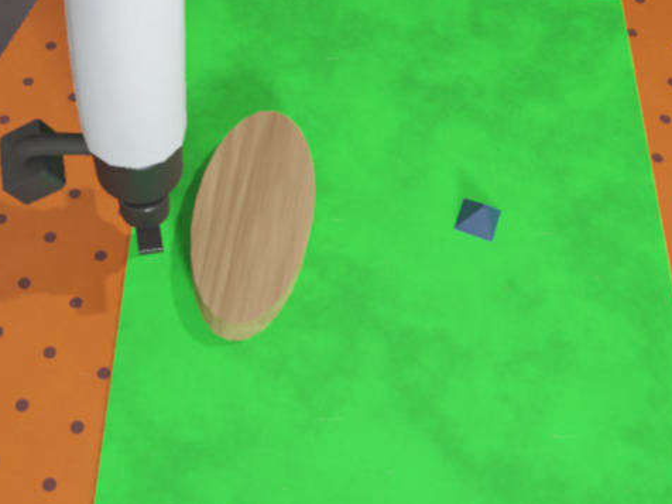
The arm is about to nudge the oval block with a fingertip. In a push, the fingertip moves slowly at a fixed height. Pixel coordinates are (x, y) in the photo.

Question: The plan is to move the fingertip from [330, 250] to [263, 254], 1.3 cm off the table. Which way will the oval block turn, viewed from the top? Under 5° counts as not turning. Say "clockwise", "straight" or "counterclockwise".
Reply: clockwise
